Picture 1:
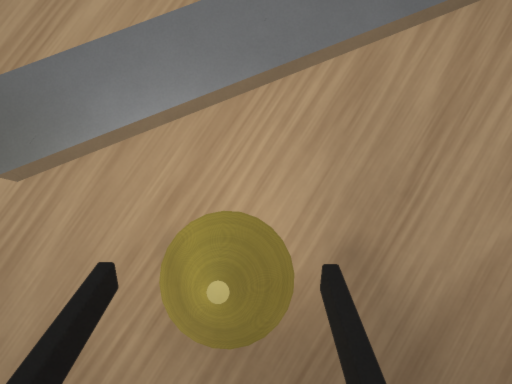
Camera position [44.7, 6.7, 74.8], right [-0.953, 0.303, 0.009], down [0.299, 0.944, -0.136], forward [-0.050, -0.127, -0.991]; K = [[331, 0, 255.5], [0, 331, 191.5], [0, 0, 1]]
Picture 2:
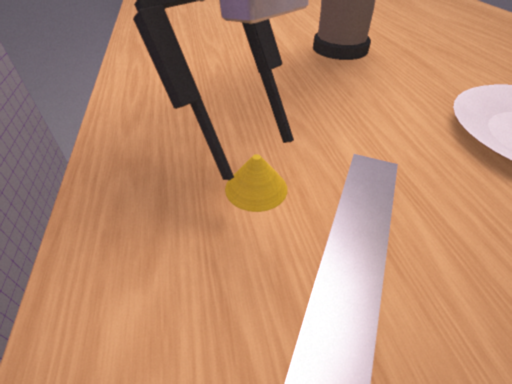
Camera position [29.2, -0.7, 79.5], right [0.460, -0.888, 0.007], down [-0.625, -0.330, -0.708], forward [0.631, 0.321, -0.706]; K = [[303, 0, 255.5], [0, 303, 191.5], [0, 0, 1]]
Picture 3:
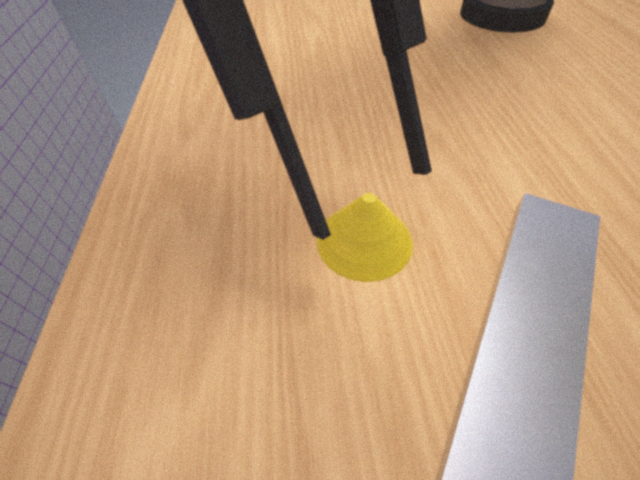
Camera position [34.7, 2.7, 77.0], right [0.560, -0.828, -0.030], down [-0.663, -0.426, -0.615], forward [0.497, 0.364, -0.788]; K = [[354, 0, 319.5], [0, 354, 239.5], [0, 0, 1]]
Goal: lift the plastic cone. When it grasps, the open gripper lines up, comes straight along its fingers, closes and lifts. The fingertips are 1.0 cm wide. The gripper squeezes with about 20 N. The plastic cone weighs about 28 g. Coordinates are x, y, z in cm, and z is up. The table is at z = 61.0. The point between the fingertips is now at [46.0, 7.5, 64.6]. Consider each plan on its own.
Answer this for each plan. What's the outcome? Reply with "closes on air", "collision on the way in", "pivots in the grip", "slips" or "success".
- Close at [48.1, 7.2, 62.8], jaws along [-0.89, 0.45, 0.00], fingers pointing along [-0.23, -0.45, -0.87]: collision on the way in
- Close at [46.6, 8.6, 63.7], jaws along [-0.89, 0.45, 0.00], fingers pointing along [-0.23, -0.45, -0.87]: slips
